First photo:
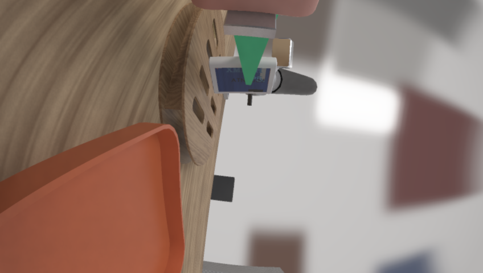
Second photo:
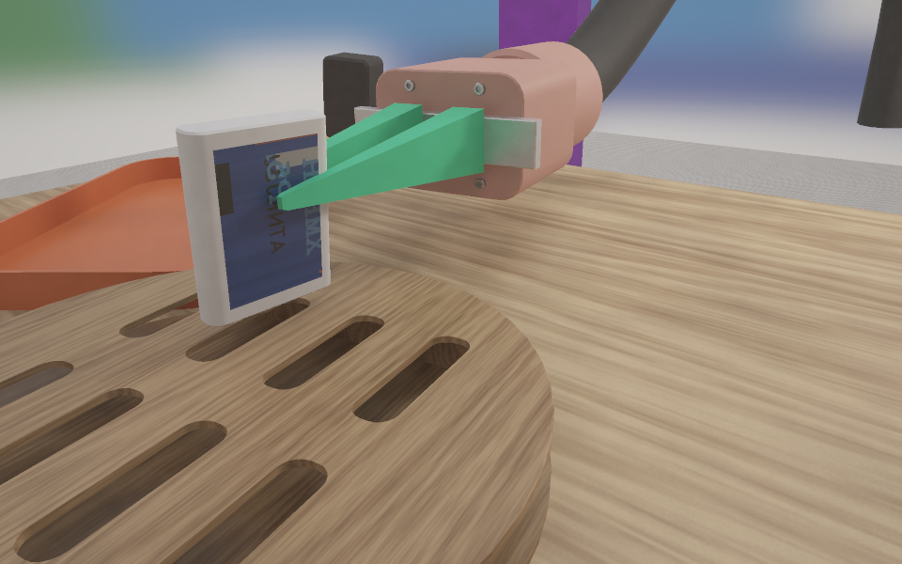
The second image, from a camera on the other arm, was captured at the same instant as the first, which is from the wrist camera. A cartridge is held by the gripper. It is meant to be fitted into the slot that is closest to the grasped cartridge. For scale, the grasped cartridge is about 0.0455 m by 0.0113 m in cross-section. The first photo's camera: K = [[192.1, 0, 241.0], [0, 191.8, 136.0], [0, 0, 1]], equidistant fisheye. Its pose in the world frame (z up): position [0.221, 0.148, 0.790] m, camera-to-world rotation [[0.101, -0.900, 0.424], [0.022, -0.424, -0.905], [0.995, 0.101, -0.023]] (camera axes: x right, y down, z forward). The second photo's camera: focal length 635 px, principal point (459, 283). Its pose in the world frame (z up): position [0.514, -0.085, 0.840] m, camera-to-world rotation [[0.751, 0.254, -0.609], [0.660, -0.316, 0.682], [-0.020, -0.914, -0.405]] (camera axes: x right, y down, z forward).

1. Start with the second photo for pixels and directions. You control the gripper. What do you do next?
Tilt the cartridge's back end 4 deg left and 4 deg farther from the camera, pivoting on its leading end. Roll it 11 deg counterclockwise, as seen from its back end. Move the cartridge 6.6 mm left and 1.6 mm closer to the camera. Then push it straight in.
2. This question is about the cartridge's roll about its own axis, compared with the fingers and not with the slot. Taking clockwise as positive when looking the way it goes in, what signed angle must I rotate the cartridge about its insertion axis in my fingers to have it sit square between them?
-11°
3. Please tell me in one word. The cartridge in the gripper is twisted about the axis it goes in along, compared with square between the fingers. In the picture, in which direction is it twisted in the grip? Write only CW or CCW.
CW
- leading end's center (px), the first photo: (212, 76)
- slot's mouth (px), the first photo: (204, 81)
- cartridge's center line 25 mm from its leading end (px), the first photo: (238, 76)
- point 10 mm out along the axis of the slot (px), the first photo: (214, 82)
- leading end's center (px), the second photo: (269, 300)
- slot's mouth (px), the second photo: (252, 326)
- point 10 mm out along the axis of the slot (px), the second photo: (247, 298)
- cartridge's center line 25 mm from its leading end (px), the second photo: (264, 228)
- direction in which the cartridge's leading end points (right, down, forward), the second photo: [-0.06, 0.89, 0.44]
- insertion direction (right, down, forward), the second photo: [0.02, 0.91, 0.40]
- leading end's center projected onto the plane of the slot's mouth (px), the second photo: (272, 320)
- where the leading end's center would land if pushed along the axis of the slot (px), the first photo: (204, 76)
